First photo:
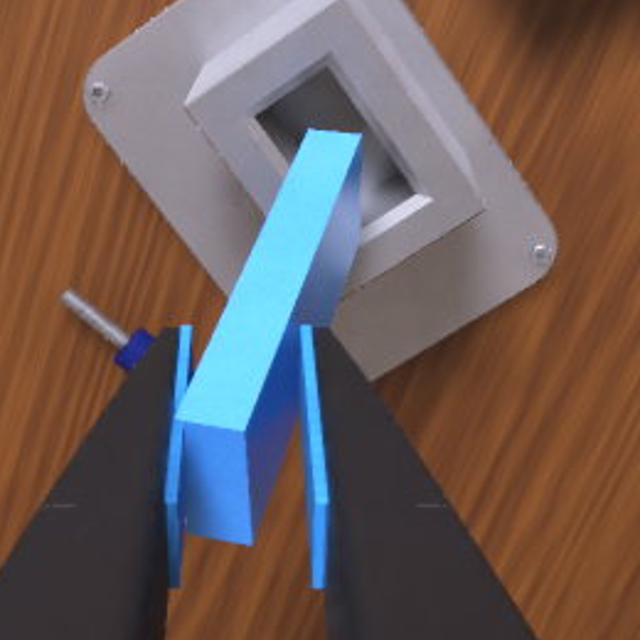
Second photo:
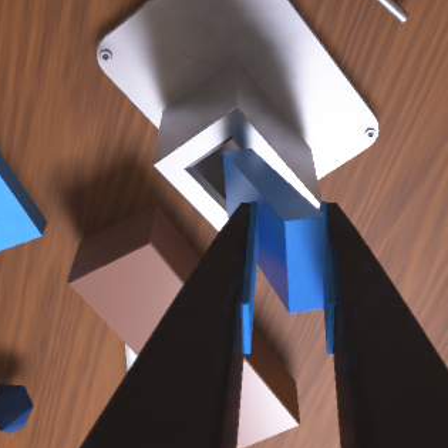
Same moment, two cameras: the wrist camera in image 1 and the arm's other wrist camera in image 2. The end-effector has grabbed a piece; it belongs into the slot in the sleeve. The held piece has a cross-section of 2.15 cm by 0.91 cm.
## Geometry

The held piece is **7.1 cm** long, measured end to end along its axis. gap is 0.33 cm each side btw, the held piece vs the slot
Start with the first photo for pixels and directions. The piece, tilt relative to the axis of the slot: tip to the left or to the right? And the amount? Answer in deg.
13° right

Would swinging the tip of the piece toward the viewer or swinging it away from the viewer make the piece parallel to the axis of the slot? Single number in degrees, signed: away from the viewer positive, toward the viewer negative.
17

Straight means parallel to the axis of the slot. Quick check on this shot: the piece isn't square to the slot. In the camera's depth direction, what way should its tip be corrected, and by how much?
Away from the camera, 17°

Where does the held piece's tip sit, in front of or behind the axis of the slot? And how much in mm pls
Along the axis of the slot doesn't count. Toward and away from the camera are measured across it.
3.7 mm behind

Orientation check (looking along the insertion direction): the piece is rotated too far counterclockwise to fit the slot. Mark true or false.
False

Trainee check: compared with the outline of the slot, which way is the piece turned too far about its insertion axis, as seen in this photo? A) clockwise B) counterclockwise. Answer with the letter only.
A
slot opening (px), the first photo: [335, 158]
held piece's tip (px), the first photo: [335, 185]
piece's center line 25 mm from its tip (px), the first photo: [300, 270]
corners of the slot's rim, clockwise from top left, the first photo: [253, 119], [327, 67], [417, 197], [343, 244]
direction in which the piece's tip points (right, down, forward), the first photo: [0.27, -0.59, 0.76]
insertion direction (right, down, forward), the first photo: [0.07, -0.35, 0.93]
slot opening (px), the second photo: [239, 185]
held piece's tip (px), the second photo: [239, 183]
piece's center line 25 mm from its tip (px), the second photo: [257, 205]
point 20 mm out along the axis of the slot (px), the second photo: [240, 222]
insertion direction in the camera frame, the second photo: [-0.07, -0.52, 0.85]
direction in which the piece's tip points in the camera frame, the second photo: [-0.27, -0.23, 0.93]
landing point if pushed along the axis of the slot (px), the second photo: [239, 176]
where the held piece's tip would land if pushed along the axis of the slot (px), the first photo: [335, 178]

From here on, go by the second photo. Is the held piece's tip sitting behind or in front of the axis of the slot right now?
in front

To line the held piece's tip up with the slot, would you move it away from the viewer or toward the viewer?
away
